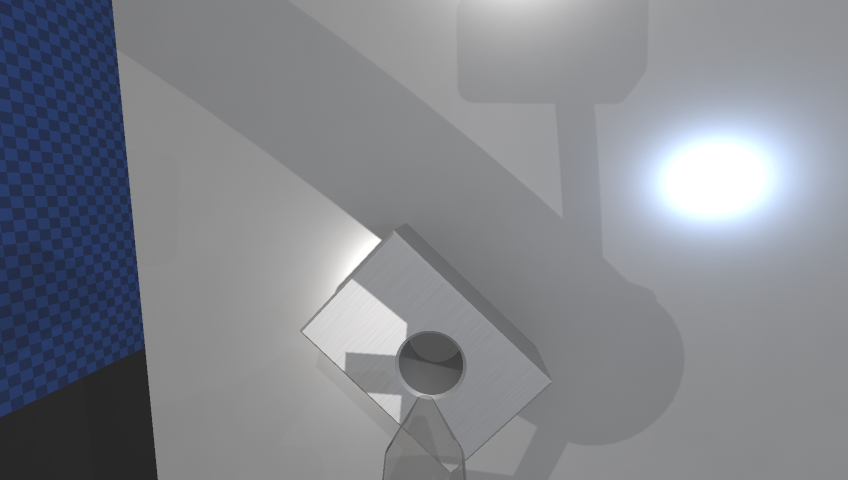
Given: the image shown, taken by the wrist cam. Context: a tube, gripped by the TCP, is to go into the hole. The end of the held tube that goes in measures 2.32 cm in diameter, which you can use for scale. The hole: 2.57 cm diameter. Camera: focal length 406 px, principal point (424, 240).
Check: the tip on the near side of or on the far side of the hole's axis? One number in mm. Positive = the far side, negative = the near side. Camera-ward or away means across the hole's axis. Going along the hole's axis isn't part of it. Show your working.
Tip at (424, 401), hole at (430, 365)
Gap along the axis ≈ 23.7 mm
Pushed straight in, it lands at (430, 370)
Its miss has a component of 4.9 px to the far side
Scale that way ≈ 2.42 px/mm
Offset = 4.9 / 2.42 = 2.0 mm
So: 2.0
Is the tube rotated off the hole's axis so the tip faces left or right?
Left
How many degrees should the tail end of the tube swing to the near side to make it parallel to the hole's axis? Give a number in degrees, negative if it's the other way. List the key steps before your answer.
If it were straight, the tube would be seen about 29° from end-on
It's seen about 48° from end-on
Its tail end leans 48 - 29 = 19° to the far side, so its tip points to the near side
So: 19
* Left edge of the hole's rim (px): (398, 358)
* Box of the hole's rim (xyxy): [398, 334, 463, 396]
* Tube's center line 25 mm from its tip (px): (424, 471)
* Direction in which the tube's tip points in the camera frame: [0.01, -0.44, 0.90]
